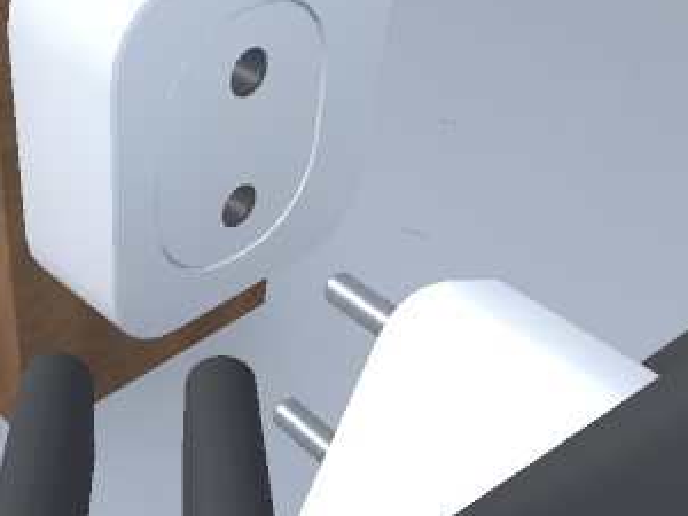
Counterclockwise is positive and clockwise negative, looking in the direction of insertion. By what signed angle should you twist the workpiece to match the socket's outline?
+23°
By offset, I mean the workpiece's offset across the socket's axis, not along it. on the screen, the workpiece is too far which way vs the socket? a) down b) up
a
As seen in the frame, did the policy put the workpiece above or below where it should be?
Below
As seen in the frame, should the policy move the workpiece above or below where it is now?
Above
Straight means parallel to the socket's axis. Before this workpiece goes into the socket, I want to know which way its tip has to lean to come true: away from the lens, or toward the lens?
Toward the lens
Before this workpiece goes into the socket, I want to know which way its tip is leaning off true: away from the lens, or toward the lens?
Away from the lens
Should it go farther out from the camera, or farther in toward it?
Farther in toward the camera, 16.3 mm.
